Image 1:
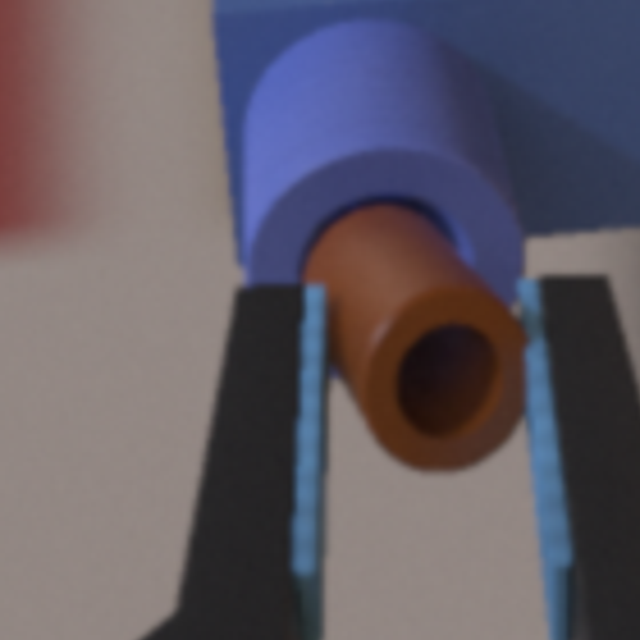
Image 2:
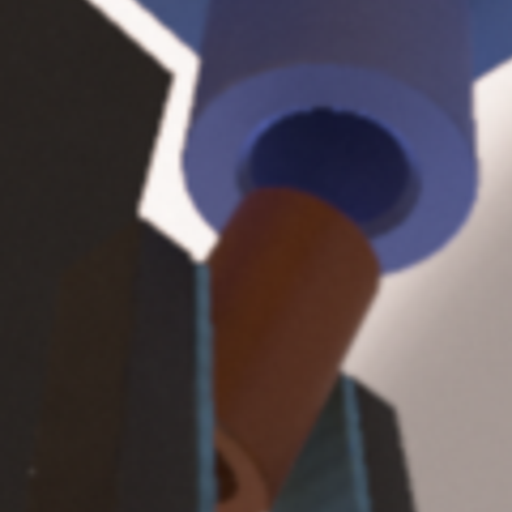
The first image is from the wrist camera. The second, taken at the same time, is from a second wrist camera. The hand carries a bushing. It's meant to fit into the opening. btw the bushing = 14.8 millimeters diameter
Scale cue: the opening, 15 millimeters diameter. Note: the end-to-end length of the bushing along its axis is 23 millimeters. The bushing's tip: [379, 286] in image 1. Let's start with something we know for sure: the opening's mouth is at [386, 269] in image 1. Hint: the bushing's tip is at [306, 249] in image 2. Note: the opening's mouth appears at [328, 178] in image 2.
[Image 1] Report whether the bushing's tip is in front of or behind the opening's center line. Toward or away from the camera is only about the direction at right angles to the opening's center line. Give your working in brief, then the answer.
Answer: Image 1: leading end at [379, 286], opening at [386, 269]
Image 2: leading end at [306, 249], opening at [328, 178]
Let g be the gap along the axis, d the offset away from image 1's camera, and s the offset to the right in image 1
s ≈ -0.8 mm
In image 1 it looks 1.4 mm out along the axis: 0.61 g + 0.79 d = 1.4
In image 2 it looks 6.3 mm out along the axis: 0.7 g - 0.52 d - 0.49 s = 6.3
Solving: g = 6.2 mm, d = -3.0 mm
=> In front
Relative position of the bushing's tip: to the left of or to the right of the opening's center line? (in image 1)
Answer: Left
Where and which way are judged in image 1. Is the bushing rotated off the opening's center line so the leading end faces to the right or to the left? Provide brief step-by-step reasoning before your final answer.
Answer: Leading end at [379, 286]
20 mm back along its center line: [440, 369]
If it were straight, that would be at [398, 448]
The difference has a component of 51.0 px to the right
At about 12.23 px/mm, that's 51.0 / 12.23 = 4.2 mm
Its rear end leans asin(4.2 / 20) = 12° that way, so its leading end points to the left
=> Left
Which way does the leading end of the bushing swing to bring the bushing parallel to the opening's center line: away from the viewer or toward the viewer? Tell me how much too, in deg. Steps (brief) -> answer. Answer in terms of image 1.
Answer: Leading end at [379, 286]
20 mm back along its center line: [440, 369]
If it were straight, that would be at [398, 448]
The difference has a component of 60.1 px toward the viewer
At about 10.13 px/mm, that's 60.1 / 10.13 = 5.9 mm
Its rear end leans asin(5.9 / 20) = 17° that way, so its leading end points away from the viewer
=> 17 degrees toward
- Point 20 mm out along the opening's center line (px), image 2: [315, 358]
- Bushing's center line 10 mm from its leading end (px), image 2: [257, 336]
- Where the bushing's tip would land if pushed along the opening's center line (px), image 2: [310, 198]
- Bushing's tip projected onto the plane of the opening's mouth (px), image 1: [374, 244]
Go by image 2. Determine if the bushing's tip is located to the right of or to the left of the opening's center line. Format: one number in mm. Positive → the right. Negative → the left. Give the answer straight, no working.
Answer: -1.5
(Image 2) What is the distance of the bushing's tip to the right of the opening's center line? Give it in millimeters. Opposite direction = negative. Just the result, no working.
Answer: -1.5
